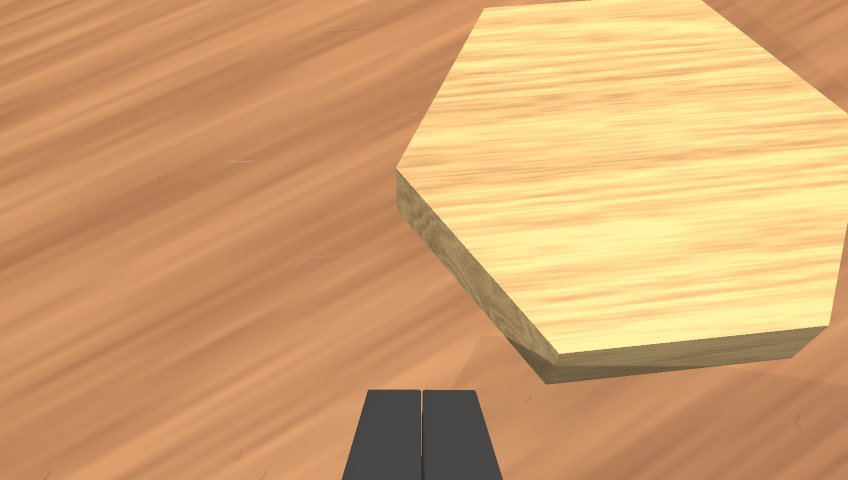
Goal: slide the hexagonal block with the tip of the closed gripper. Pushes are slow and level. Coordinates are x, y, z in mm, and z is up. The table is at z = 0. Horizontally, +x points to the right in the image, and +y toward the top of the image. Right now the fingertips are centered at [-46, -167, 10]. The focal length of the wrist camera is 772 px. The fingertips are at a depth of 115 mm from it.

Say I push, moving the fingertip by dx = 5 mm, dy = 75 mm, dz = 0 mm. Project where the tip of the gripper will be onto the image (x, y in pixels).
[446, 75]

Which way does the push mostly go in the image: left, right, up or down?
up

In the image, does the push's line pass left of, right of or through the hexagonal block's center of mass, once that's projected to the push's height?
Left of it

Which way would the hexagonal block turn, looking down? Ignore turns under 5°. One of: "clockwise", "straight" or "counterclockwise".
clockwise
